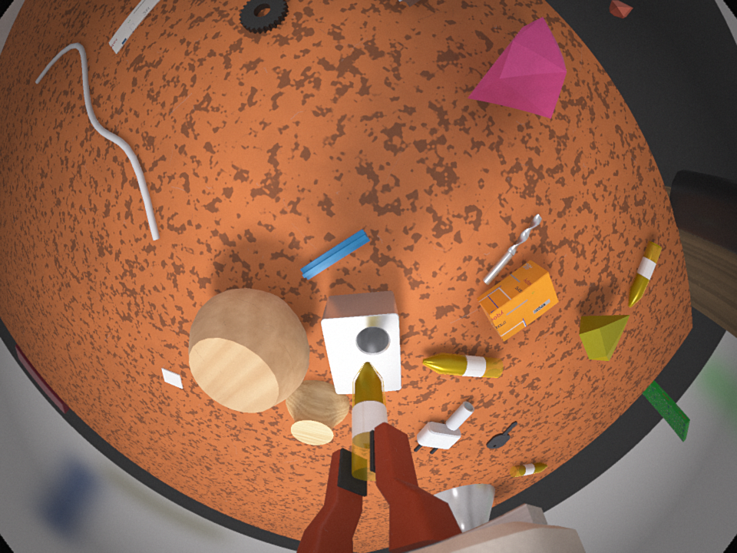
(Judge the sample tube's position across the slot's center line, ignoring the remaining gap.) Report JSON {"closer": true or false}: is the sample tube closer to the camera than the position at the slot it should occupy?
{"closer": false}
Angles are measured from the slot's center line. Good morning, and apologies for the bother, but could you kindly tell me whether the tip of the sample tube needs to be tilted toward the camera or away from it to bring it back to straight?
Away
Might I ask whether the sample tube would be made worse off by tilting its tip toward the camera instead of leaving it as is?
Yes
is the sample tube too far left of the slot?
yes
